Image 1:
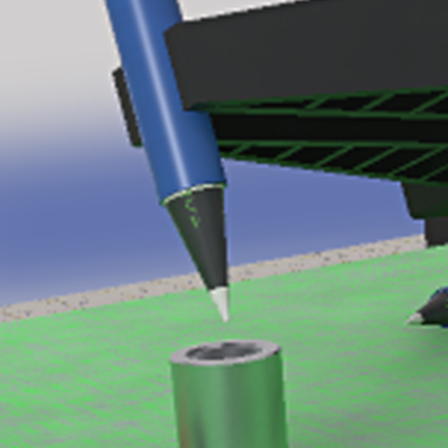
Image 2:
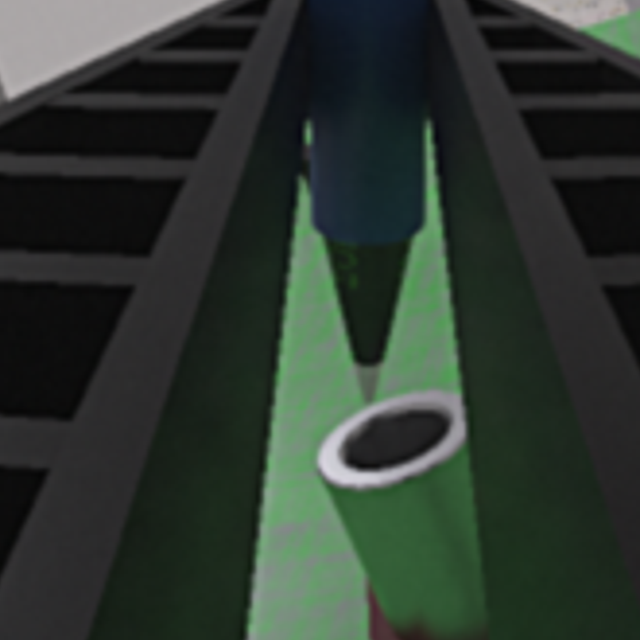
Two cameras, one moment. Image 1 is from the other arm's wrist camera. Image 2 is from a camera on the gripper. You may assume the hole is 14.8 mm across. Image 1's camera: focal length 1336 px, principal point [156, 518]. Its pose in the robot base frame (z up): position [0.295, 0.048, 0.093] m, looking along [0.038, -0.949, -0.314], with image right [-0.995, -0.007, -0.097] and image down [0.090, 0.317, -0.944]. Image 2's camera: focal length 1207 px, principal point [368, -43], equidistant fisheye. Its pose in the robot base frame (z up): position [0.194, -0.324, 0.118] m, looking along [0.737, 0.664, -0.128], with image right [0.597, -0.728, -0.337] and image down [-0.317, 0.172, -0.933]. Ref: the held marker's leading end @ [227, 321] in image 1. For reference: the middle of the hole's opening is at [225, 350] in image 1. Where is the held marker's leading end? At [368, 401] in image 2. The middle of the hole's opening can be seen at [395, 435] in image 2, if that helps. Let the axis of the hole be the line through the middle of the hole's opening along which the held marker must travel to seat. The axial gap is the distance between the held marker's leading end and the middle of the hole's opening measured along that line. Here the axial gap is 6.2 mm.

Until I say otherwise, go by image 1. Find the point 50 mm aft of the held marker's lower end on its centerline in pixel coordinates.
[161, 77]
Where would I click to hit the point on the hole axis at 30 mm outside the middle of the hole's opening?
[212, 198]
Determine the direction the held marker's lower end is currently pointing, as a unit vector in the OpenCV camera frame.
[0.26, 0.97, 0.01]
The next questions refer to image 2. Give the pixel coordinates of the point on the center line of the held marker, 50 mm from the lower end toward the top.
[368, 30]
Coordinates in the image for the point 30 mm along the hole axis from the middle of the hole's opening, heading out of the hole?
[315, 239]
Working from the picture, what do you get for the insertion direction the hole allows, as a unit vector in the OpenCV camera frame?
[0.34, 0.93, 0.13]
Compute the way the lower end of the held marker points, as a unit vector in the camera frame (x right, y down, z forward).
[0.00, 0.98, 0.19]
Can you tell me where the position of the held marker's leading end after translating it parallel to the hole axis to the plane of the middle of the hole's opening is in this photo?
[384, 438]
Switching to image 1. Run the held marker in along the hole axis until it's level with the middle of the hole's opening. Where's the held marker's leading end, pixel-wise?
[229, 351]
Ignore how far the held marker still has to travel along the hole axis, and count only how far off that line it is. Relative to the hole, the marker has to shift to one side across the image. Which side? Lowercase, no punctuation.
left
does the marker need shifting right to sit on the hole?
no
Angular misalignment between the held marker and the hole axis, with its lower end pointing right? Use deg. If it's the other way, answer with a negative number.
10.3
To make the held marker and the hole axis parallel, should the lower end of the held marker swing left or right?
Left
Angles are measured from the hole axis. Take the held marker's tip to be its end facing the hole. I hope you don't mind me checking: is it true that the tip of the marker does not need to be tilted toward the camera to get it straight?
Yes
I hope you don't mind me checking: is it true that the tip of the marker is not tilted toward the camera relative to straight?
No
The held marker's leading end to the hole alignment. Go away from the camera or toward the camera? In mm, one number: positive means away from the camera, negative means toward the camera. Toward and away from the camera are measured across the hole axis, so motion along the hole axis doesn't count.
1.3
